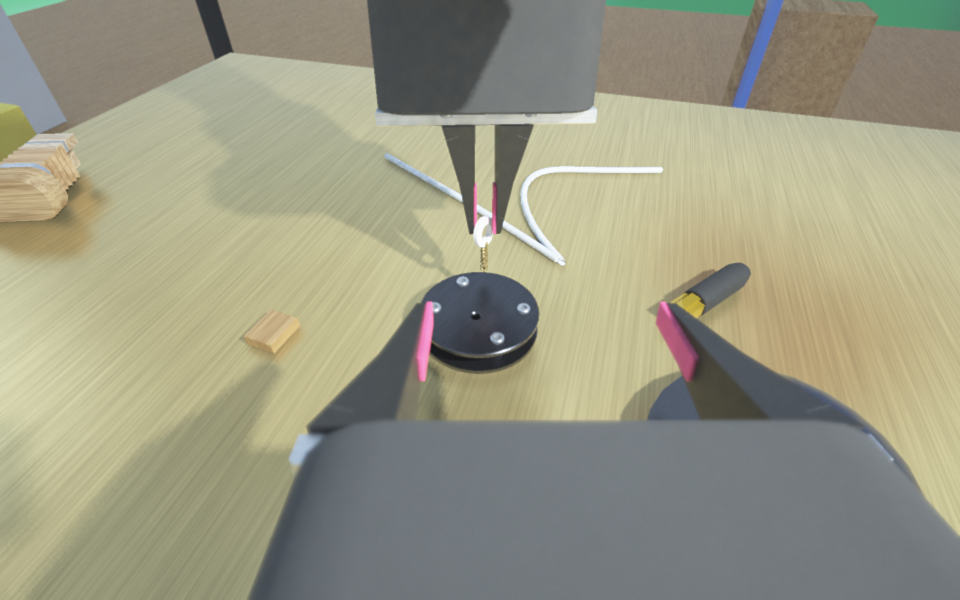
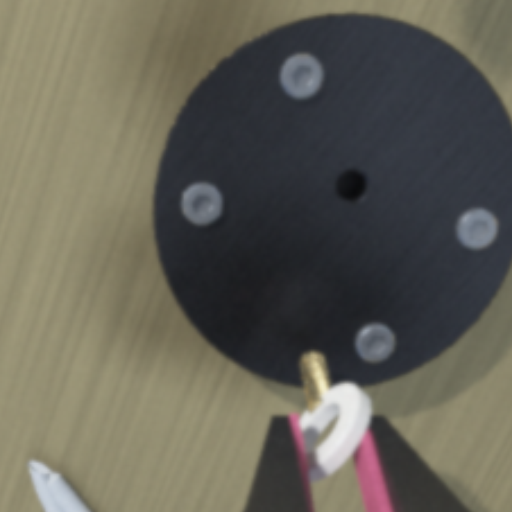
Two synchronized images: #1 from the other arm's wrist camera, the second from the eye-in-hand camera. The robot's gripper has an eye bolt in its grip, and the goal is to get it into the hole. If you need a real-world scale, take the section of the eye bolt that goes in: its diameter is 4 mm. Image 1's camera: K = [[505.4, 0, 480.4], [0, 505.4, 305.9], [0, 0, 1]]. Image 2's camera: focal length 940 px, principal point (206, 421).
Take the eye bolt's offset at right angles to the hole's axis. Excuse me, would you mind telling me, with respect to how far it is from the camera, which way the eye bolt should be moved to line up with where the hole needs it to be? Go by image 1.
Nearer the camera

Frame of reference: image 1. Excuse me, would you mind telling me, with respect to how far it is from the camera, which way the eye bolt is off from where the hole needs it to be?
Too far from the camera

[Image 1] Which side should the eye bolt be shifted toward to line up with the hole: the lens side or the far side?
the lens side

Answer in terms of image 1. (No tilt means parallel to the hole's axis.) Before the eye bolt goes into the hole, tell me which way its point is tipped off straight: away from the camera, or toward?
Toward

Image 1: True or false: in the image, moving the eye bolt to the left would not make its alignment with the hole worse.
True

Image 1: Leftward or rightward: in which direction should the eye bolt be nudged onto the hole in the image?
Leftward

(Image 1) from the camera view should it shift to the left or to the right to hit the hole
to the left
